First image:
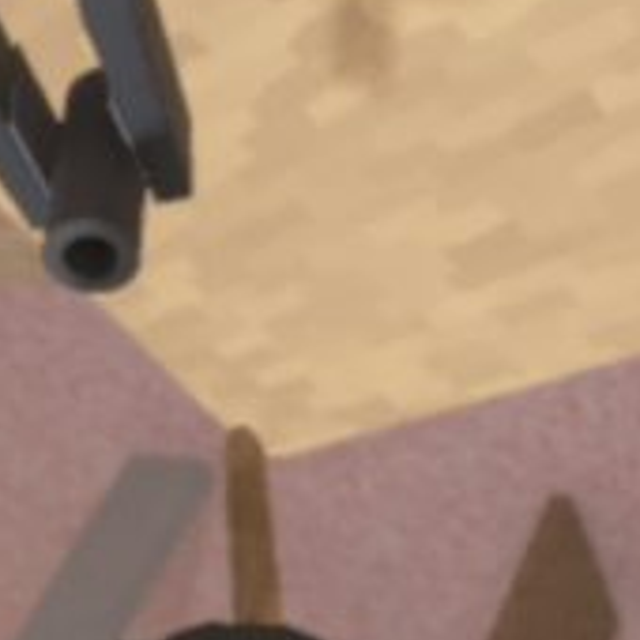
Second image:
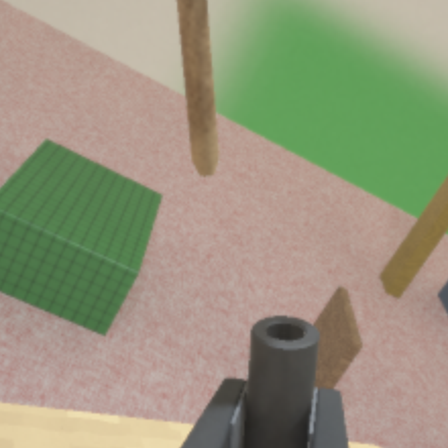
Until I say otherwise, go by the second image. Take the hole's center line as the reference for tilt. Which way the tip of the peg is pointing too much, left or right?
It points too much to the right.
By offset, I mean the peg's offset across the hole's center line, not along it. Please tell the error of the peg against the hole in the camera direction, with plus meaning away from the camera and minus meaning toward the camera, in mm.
+10 mm
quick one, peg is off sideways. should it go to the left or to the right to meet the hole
to the right
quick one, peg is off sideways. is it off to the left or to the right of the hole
to the left
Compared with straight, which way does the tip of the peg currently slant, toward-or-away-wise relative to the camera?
Away from the camera
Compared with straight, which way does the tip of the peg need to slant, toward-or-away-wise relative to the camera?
Toward the camera
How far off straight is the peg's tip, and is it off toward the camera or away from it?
5°, away from the camera
